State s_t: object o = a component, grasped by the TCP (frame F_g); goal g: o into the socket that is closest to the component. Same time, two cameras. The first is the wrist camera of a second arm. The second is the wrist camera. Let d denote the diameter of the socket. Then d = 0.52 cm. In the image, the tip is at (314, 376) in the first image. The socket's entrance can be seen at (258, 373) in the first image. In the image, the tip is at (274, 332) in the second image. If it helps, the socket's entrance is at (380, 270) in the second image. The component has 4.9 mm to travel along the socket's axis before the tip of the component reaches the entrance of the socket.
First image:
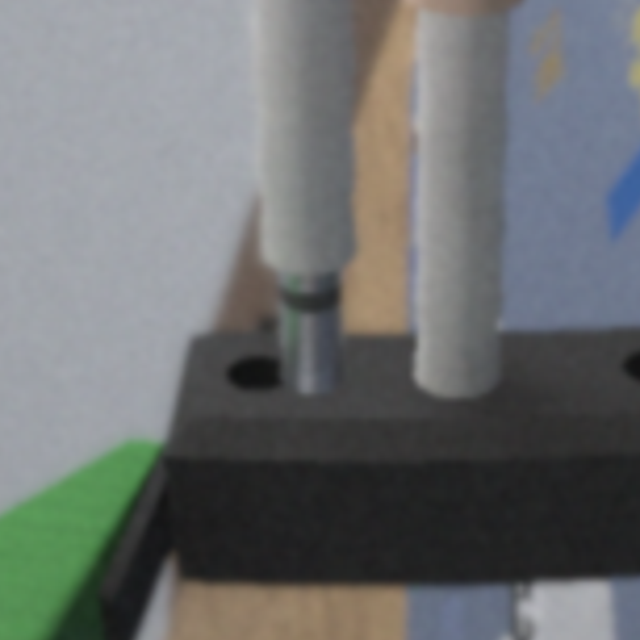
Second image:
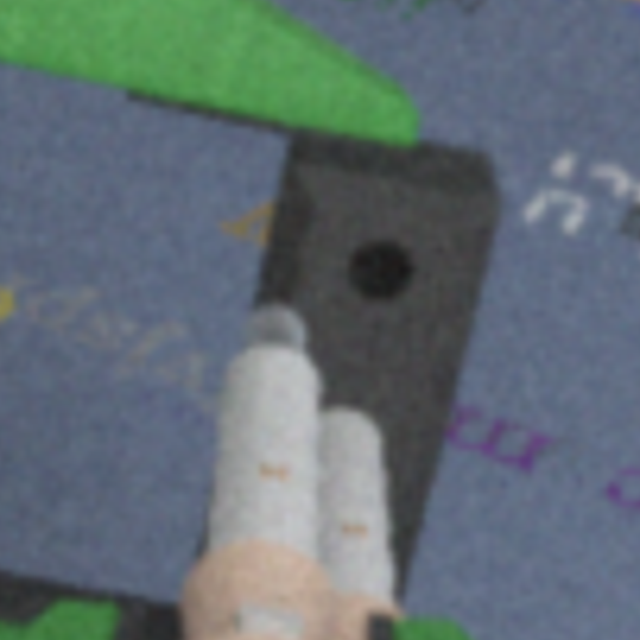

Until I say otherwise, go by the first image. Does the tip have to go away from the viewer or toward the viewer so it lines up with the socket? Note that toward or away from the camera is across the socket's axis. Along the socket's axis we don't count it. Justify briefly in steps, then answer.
The first image: tip at (314, 376), socket at (258, 373)
The second image: tip at (274, 332), socket at (380, 270)
Let g be the gap along the axis, d the offset away from the first image's camera, and s the offset to the right in the first image
s ≈ 4.2 mm
In the first image it looks -0.4 mm out along the axis: 0.82 g + 0.57 d - 0.01 s = -0.4
In the second image it looks -8.5 mm across the axis (right is positive): 0.97 d - 0.22 s = -8.5
Solving: g = 5.0 mm, d = -7.8 mm
Answer: away

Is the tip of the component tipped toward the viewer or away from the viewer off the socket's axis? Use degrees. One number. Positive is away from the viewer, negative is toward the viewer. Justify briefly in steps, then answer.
If it were straight, the component would be seen about 55° from end-on
It's seen about 54° from end-on
Its rear end leans 55 - 54 = 1° toward the viewer, so its tip points away from the viewer
Answer: 1
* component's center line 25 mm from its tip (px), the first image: (303, 65)
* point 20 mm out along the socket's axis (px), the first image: (246, 150)
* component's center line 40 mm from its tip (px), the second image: (260, 579)
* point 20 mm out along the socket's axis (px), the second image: (391, 368)
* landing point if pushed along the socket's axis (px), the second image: (274, 309)
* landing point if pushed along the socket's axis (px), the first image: (316, 429)

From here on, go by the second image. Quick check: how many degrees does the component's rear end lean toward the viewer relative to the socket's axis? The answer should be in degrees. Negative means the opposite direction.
0

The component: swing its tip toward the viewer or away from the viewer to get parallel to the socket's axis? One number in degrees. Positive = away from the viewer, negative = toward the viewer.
0
